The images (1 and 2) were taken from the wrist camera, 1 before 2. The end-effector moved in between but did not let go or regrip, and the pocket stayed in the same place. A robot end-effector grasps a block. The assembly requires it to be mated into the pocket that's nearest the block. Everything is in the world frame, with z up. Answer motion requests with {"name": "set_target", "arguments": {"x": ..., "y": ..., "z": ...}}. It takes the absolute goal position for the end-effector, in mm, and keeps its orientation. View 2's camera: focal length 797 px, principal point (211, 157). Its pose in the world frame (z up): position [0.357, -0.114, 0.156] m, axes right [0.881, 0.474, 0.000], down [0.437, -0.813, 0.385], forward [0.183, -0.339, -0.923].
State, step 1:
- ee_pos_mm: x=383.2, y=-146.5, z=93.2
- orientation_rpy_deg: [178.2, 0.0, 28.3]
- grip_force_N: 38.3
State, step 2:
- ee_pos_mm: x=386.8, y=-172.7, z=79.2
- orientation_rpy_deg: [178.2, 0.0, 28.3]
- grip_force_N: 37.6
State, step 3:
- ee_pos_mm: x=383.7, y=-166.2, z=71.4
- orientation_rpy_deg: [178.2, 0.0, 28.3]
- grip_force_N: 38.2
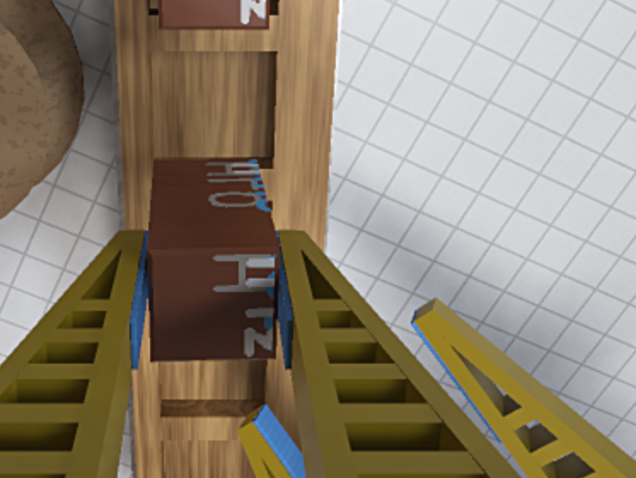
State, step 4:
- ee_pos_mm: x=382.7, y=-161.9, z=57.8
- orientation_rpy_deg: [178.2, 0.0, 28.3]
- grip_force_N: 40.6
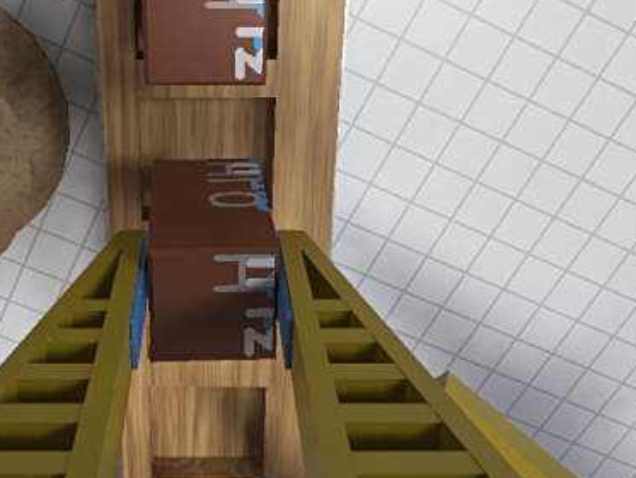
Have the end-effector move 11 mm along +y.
{"name": "set_target", "arguments": {"x": 382.7, "y": -150.9, "z": 57.8}}
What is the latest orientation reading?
[178.2, 0.0, 28.3]
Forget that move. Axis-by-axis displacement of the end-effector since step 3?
x=-1.0, y=4.3, z=-13.6
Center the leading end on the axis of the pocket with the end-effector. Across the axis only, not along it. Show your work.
Now at x=382.7, y=-161.9, z=57.8
Move by x=-1.2, y=2.7, z=0.0
x: 382.7 - 1.2 = 381.5
y: -161.9 + 2.7 = -159.2
z: 57.8 + 0.0 = 57.8
So: {"name": "set_target", "arguments": {"x": 381.5, "y": -159.2, "z": 57.8}}
